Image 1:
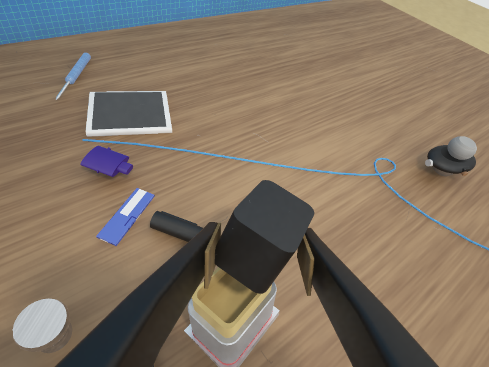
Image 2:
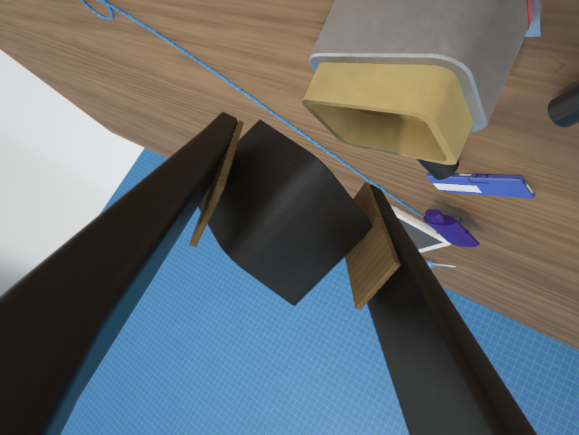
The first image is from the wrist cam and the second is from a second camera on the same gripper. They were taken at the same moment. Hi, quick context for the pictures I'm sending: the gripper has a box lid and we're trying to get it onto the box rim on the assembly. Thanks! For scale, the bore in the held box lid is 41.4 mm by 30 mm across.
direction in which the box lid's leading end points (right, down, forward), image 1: [-0.37, 0.75, 0.54]
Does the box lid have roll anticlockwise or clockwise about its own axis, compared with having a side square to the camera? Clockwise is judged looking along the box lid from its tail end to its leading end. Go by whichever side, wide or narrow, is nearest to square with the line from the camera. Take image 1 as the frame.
clockwise
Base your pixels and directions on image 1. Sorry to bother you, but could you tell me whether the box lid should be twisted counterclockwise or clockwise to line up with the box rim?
Clockwise
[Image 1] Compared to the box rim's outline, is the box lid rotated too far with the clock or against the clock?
against
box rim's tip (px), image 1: [233, 286]
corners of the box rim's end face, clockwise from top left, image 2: [296, 98], [431, 114], [459, 167], [342, 143]
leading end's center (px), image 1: [252, 252]
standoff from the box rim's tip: 15.8 mm
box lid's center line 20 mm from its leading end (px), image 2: [267, 217]
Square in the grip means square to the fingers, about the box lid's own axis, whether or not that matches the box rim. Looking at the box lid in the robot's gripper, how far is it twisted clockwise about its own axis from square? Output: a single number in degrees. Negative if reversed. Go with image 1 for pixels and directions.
+22
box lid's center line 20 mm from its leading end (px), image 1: [267, 227]
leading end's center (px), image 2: [313, 171]
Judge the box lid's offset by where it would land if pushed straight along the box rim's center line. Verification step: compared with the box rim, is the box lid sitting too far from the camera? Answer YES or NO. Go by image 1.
YES
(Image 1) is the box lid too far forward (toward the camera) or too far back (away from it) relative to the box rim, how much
too far back, 11.8 mm
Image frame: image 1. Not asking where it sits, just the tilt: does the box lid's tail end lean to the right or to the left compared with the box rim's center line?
right
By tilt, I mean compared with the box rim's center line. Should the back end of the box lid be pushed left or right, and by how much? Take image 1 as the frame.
Left, 20°
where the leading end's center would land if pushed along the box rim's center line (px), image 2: [334, 125]
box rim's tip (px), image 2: [376, 132]
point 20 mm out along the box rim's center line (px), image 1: [233, 266]
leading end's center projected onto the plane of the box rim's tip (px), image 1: [251, 268]
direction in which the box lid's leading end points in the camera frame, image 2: [0.71, -0.70, -0.01]
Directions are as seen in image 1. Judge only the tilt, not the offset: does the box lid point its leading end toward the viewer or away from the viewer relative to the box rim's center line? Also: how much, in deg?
8 deg toward
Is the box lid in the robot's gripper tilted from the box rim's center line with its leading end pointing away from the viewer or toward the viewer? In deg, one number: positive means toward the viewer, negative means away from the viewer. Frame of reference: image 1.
+8
